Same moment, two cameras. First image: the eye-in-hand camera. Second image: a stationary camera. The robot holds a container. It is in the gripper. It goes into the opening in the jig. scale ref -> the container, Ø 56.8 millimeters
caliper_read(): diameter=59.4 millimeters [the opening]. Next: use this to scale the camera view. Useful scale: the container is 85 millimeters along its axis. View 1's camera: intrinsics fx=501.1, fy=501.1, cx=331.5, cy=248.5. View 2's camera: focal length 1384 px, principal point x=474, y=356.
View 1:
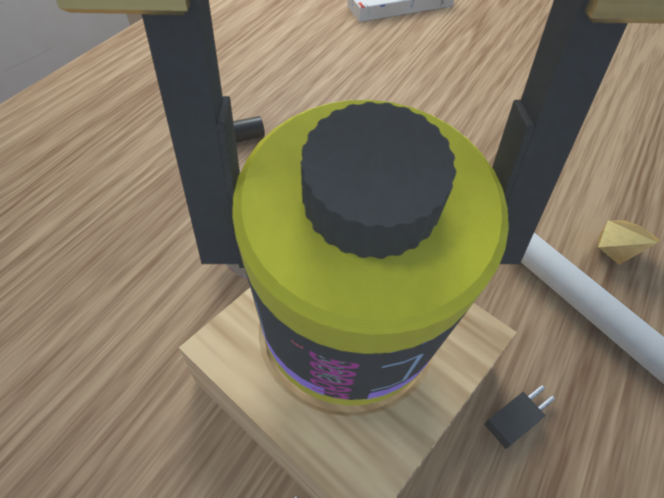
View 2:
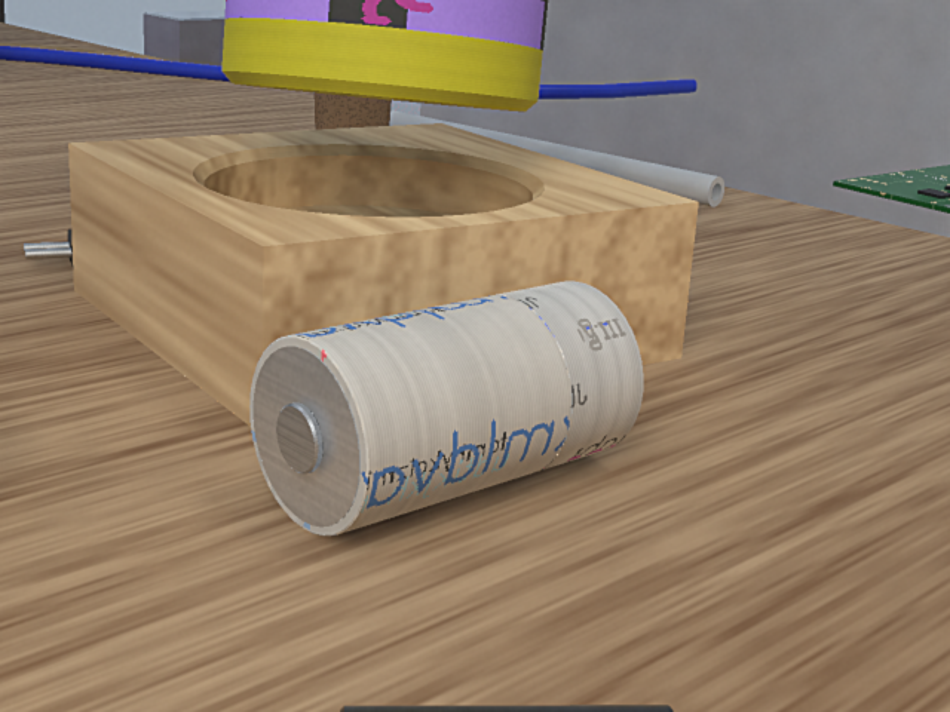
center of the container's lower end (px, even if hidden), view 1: x=349, y=318
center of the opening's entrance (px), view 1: x=347, y=328
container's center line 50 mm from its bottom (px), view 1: x=362, y=248
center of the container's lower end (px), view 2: x=380, y=98
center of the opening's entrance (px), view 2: x=370, y=176
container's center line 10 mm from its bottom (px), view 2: x=384, y=41
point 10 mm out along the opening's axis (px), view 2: x=372, y=121
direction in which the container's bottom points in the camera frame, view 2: [-0.09, 0.98, 0.17]
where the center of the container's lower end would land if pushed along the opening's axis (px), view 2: x=377, y=172
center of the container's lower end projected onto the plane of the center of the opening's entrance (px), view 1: x=347, y=337
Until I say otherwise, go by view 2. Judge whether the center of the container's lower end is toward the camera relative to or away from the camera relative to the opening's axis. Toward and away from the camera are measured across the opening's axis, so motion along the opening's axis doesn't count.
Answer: away
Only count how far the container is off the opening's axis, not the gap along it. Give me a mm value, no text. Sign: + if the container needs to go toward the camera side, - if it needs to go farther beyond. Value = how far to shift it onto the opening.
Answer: 4
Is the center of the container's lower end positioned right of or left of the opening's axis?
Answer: right
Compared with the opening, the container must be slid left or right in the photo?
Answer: Left
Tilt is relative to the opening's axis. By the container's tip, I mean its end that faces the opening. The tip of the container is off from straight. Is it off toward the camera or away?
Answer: toward
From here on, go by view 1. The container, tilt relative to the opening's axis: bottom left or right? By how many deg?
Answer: left, 1°
